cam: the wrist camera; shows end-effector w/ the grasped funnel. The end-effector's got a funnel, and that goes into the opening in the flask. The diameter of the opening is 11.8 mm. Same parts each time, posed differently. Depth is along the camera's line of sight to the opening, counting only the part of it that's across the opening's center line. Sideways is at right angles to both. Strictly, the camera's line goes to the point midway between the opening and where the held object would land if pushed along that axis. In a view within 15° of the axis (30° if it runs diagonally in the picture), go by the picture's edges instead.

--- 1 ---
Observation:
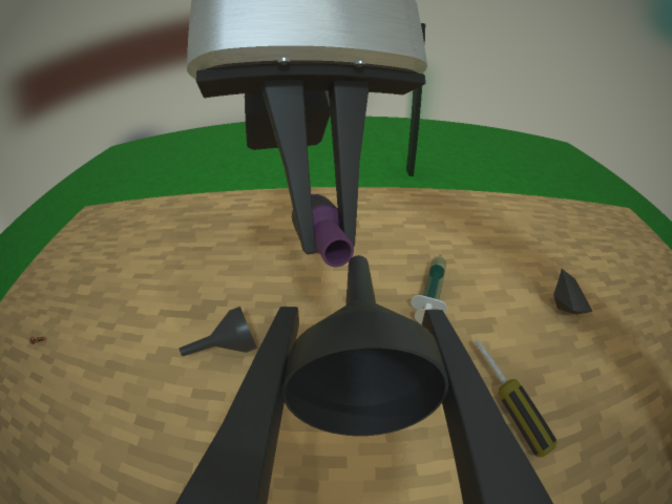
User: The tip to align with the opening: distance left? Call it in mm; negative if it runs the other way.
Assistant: +4.0

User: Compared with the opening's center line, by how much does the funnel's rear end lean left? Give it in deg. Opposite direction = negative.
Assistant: +16

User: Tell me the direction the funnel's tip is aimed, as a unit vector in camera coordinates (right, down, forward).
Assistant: [0.03, -0.47, 0.88]

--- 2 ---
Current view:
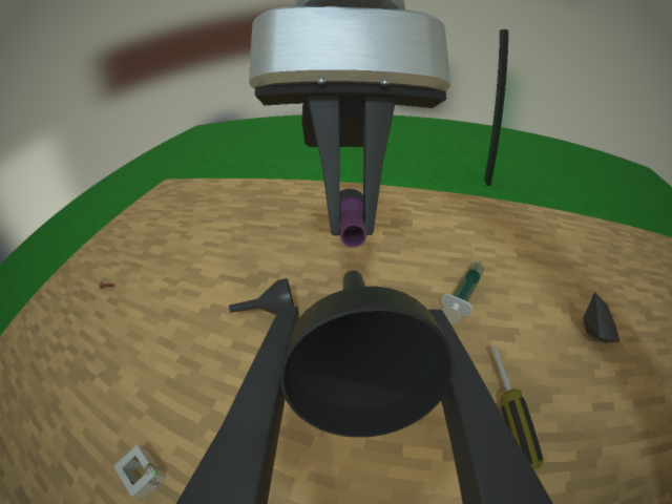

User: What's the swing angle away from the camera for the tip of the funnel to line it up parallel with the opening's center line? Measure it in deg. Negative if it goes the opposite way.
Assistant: -12

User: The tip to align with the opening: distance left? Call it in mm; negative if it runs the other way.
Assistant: -2.7

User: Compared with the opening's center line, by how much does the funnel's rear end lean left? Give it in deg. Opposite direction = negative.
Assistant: -2

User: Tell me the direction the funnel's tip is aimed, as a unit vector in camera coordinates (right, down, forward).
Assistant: [0.00, -0.27, 0.96]

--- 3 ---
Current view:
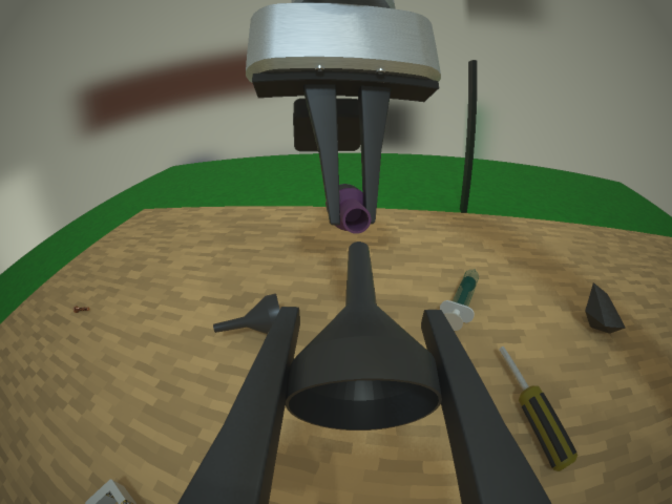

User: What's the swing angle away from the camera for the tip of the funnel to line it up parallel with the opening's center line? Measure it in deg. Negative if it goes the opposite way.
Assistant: +14

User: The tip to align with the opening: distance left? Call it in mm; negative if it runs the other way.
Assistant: -6.0

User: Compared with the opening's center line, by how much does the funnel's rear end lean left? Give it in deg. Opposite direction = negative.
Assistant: +16

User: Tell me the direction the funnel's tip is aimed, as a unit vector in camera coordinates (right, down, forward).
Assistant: [0.03, -0.63, 0.77]

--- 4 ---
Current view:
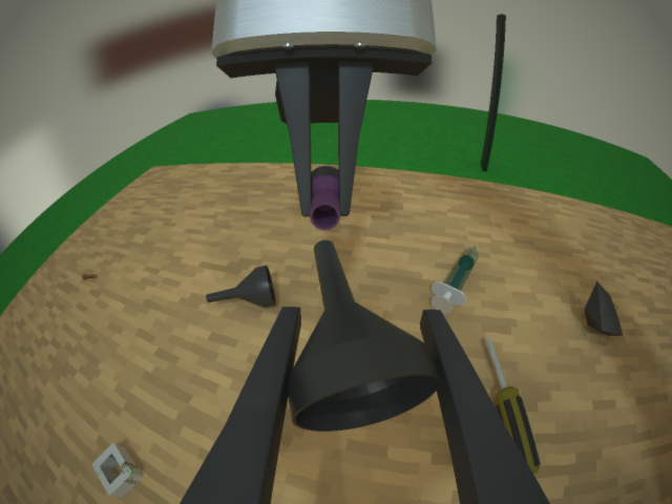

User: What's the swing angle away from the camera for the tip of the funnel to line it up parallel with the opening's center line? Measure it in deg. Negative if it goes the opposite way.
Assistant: +10

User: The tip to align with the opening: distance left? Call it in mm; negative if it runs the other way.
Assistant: 0.0

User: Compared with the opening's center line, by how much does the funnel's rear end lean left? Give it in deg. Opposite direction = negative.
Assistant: -11

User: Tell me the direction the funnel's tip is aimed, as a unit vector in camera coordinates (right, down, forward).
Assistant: [-0.20, -0.65, 0.74]

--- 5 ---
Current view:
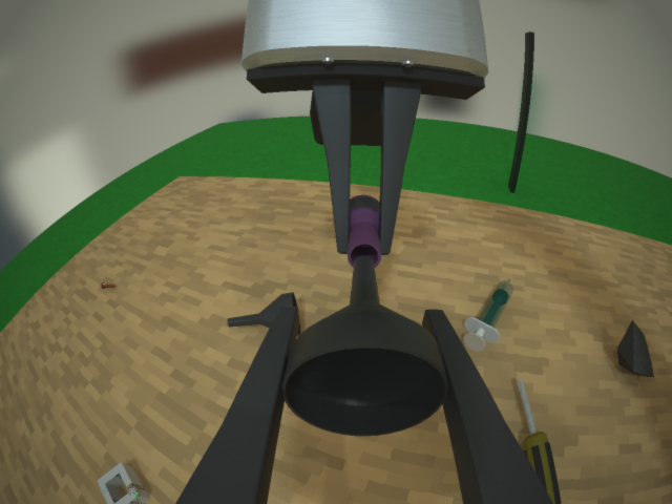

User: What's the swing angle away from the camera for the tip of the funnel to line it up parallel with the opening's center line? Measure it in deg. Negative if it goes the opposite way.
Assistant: 0

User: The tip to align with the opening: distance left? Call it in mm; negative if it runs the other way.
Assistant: -0.3

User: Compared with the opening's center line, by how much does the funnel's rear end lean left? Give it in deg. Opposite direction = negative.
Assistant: 0

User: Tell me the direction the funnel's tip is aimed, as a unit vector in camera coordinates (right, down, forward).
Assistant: [0.07, -0.46, 0.88]
